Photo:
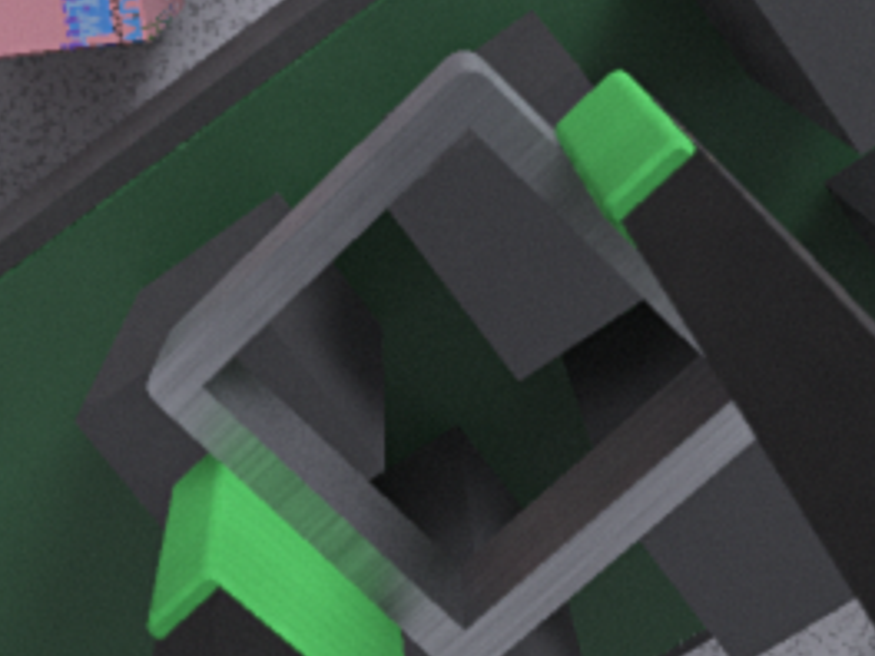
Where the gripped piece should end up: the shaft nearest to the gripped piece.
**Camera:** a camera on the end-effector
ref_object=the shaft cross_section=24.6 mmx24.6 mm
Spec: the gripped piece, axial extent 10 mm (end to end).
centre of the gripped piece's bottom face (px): (461, 343)
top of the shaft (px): (547, 228)
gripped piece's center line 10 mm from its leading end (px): (467, 389)
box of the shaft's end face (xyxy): [383, 66, 713, 381]
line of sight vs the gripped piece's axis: 21°
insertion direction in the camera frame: [0.06, -0.22, 0.97]
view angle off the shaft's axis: 18°
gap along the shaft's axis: 31.8 mm
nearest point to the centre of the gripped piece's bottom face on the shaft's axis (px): (593, 337)
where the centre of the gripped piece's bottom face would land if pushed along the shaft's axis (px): (443, 233)
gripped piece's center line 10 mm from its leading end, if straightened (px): (468, 390)

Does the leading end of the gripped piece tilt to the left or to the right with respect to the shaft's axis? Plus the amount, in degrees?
1° right

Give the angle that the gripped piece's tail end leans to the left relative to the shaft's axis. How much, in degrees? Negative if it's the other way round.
1

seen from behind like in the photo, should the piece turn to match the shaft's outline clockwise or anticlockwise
clockwise

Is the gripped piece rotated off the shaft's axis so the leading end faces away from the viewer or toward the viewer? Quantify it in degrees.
1° away
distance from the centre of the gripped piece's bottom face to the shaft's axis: 10.9 mm
